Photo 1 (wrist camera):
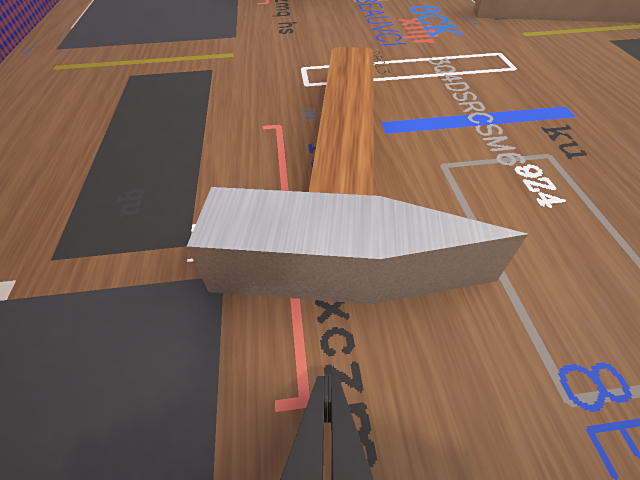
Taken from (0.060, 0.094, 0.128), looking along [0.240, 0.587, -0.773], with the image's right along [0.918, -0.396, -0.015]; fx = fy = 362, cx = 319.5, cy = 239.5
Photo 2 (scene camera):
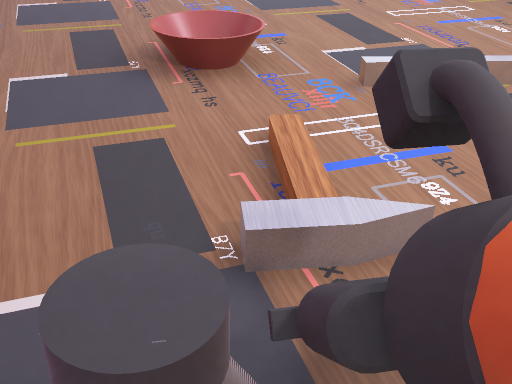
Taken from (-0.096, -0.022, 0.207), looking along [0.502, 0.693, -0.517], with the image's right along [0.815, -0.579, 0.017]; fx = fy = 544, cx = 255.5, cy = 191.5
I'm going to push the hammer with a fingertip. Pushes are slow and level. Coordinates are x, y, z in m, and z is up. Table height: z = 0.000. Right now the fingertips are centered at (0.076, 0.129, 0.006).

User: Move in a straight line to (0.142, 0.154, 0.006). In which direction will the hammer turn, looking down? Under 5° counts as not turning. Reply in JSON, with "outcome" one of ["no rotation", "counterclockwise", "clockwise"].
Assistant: {"outcome": "counterclockwise"}
